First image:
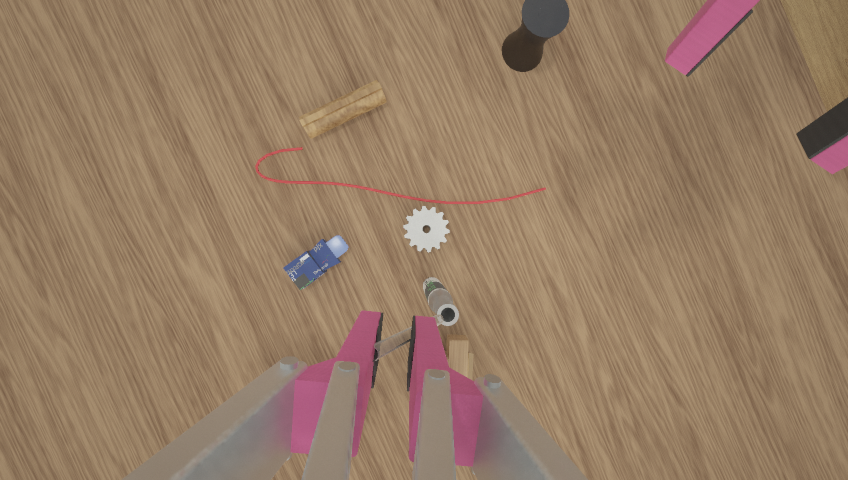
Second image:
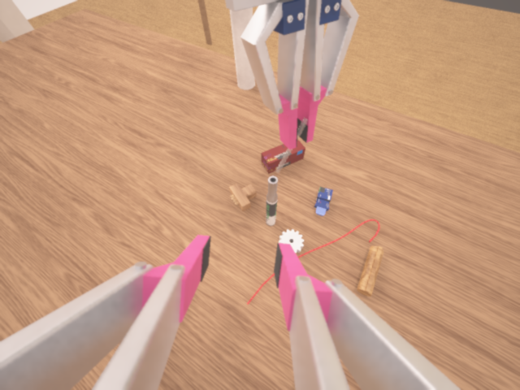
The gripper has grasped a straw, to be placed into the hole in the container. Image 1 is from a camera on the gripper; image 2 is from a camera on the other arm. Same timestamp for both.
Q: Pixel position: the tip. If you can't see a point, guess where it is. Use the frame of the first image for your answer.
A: (438, 319)

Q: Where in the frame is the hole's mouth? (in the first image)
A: (447, 314)

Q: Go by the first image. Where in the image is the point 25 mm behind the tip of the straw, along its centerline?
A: (423, 327)

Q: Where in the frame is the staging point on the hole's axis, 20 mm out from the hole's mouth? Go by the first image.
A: (452, 322)

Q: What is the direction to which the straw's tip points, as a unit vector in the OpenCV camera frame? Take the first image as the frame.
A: [0.33, 0.06, 0.94]

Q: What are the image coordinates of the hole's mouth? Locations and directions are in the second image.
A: (273, 179)

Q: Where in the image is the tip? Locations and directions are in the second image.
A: (277, 171)

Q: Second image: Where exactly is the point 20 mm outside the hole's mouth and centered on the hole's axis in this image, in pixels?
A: (273, 170)

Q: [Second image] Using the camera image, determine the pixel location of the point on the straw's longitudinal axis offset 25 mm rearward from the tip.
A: (285, 156)

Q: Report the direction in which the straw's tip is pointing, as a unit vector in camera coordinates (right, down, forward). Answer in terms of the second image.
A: [-0.32, 0.62, 0.71]

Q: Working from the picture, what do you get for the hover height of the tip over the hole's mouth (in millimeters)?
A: 14.2 mm

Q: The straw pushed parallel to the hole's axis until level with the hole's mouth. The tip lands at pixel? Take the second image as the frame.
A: (277, 177)

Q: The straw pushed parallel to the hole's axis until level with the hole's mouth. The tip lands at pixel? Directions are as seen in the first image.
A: (436, 313)

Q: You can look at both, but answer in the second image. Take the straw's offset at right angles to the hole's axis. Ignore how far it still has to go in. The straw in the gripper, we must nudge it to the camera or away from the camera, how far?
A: To the camera, 3.5 mm.

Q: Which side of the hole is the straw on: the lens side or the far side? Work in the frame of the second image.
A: the far side

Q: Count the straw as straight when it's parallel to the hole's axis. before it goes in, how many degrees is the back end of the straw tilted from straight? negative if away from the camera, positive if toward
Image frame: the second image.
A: -12°

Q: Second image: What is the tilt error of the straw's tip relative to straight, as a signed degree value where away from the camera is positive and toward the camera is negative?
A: -12°

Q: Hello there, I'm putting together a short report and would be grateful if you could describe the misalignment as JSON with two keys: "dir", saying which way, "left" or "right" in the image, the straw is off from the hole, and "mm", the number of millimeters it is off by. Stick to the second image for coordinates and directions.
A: {"dir": "right", "mm": 5.3}

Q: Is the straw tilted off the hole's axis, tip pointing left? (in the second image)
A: yes

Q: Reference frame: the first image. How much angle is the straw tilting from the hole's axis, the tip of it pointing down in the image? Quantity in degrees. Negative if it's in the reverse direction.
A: 3

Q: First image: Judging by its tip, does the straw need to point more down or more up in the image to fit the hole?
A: up

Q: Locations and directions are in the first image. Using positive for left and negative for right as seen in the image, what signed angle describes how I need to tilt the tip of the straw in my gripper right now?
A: 22°
